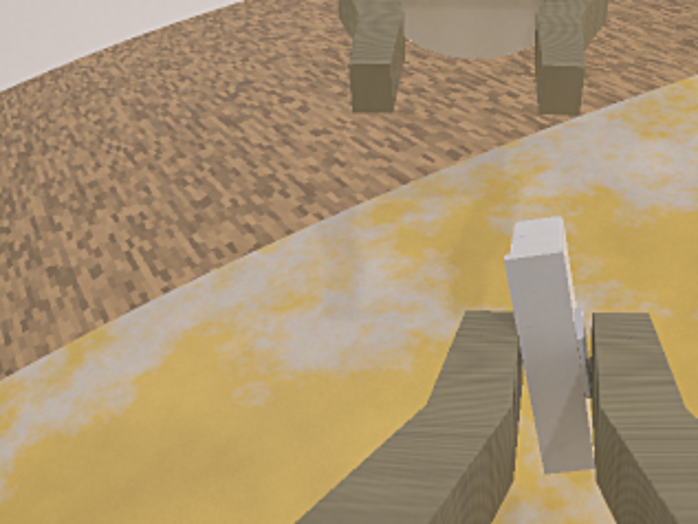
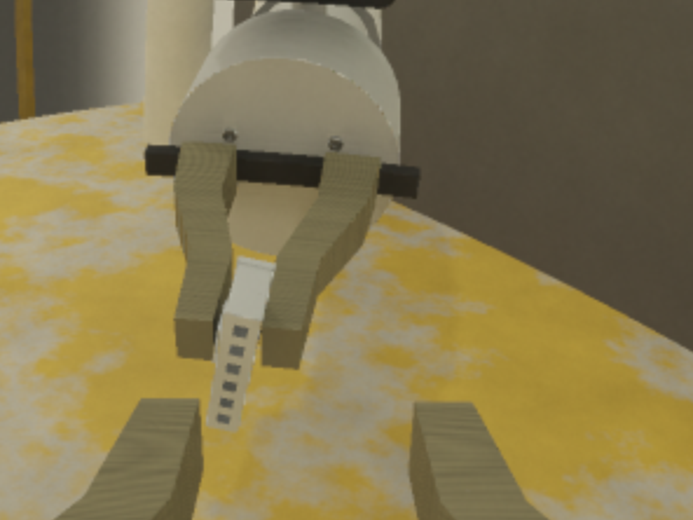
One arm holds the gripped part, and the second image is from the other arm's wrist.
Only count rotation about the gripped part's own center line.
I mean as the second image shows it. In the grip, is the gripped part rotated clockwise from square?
Yes

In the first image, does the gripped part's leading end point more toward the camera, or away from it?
Away
